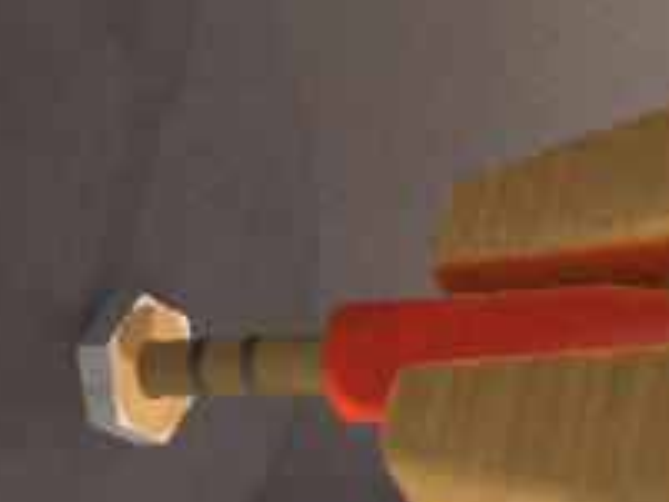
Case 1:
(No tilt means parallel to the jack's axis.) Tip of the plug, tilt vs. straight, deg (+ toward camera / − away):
3.4°

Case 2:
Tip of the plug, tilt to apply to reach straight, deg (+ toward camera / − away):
-3.4°

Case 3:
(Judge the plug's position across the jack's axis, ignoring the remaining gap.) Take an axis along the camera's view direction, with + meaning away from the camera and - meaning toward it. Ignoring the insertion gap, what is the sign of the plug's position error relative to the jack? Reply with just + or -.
-
